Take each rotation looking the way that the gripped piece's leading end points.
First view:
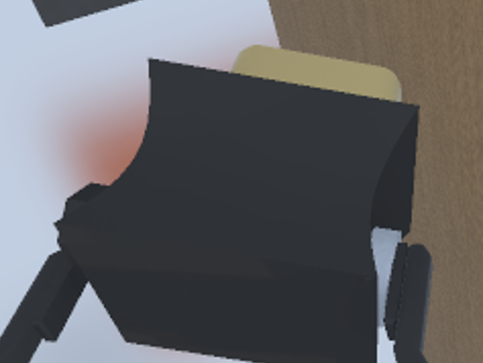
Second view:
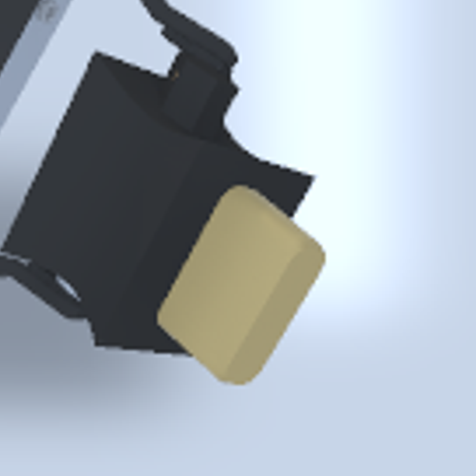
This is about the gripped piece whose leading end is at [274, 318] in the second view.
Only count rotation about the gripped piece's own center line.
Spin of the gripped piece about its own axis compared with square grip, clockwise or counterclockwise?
clockwise
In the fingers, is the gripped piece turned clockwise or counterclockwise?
clockwise
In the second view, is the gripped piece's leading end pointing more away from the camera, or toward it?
toward
